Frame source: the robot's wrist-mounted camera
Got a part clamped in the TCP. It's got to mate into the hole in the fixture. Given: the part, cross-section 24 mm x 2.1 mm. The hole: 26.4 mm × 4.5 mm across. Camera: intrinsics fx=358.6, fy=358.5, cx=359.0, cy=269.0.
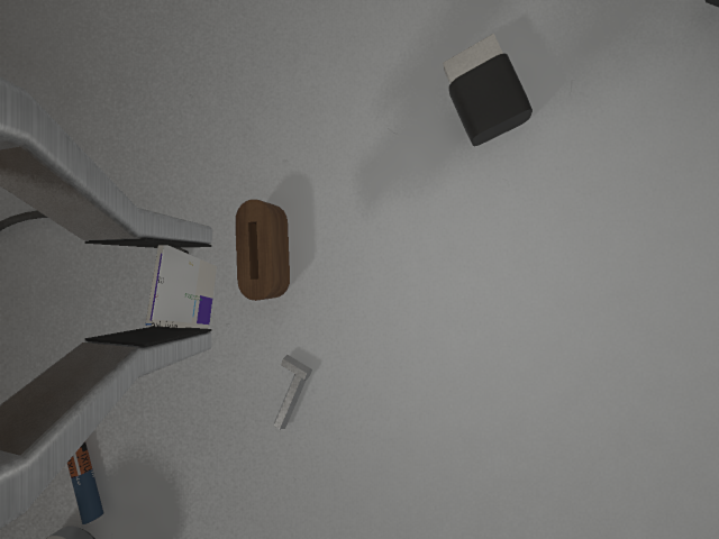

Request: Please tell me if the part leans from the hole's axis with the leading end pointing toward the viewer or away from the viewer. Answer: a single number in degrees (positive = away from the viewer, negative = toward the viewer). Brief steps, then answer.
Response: If it were straight, the part would be seen about 41° from end-on
It's seen about 29° from end-on
Its back end leans 41 - 29 = 12° toward the viewer, so its leading end points away from the viewer
Final answer: 12
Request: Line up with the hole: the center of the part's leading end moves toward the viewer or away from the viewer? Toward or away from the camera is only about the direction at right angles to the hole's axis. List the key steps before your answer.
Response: Leading end at (210,297), hole at (253,250)
Gap along the axis ≈ 31.0 mm
Pushed straight in, it lands at (258,292)
Its miss has a component of 5.1 px toward the viewer
Scale that way ≈ 1.86 px/mm
Offset = 5.1 / 1.86 = 2.7 mm
Final answer: away
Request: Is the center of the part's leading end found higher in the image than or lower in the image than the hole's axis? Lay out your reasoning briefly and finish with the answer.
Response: Leading end at (210,297), hole at (253,250)
Gap along the axis ≈ 31.0 mm
Pushed straight in, it lands at (258,292)
Its miss has a component of 42.2 px toward the bottom of the picture
Scale that way ≈ 2.17 px/mm
Offset = 42.2 / 2.17 = 19.4 mm
Final answer: lower
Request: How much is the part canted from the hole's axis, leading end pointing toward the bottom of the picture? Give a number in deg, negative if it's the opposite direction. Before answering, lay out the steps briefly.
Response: Leading end at (210,297)
30 mm back along its center line: (159,284)
If it were straight, that would be at (138,305)
The difference has a component of 20.3 px toward the top of the picture
At about 3.38 px/mm, that's 20.3 / 3.38 = 6.0 mm
Its back end leans asin(6.0 / 30) = 12° that way, so its leading end points toward the bottom of the picture
Final answer: 12
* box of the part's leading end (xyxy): [203, 266, 217, 329]
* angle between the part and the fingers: 17 degrees
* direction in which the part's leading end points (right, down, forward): [0.10, 0.20, 0.97]
